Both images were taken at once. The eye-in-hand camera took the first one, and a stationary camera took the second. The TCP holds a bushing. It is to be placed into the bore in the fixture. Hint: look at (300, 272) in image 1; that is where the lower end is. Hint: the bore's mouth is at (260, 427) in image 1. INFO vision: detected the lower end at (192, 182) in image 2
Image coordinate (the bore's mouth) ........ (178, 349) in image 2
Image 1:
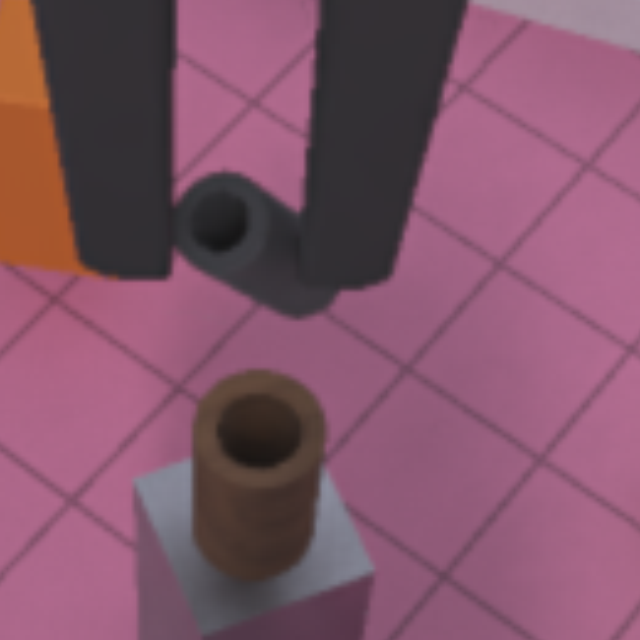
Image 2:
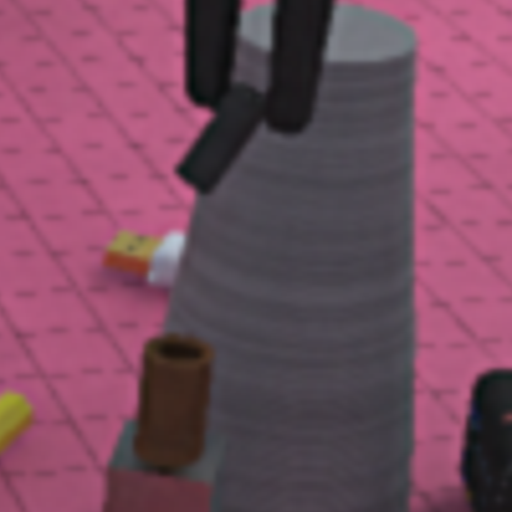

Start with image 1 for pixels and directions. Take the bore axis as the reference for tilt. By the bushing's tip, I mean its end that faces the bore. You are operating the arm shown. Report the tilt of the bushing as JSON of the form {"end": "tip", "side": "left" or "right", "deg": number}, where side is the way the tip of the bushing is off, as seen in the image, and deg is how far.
{"end": "tip", "side": "right", "deg": 19.4}
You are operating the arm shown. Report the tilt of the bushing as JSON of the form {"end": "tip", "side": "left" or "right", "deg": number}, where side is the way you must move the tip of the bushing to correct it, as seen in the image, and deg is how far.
{"end": "tip", "side": "left", "deg": 19.4}
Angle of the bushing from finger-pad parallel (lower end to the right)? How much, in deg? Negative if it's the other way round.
+20.3
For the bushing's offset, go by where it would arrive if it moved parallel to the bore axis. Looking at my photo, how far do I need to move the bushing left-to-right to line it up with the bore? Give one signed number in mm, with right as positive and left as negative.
-2.2 mm
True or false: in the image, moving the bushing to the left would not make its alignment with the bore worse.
True
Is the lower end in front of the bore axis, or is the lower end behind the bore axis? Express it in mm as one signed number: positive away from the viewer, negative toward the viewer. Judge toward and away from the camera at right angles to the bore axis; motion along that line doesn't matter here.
-2.3
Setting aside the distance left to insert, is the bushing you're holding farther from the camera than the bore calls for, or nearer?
Nearer
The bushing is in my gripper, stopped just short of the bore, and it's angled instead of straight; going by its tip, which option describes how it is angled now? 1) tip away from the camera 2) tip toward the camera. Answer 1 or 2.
1
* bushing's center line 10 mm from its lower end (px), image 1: (257, 245)
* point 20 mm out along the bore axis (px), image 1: (268, 307)
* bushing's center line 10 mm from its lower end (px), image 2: (227, 132)
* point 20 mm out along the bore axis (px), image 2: (189, 241)
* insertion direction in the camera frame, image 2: [-0.02, 0.89, 0.46]
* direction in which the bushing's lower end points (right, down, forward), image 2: [-0.51, 0.78, 0.37]
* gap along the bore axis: 29.1 mm
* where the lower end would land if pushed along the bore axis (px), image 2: (176, 341)
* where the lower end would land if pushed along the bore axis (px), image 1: (283, 452)
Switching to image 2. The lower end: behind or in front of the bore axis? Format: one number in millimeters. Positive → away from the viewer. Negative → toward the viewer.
+3.2
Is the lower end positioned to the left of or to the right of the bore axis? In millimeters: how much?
0.6 mm left
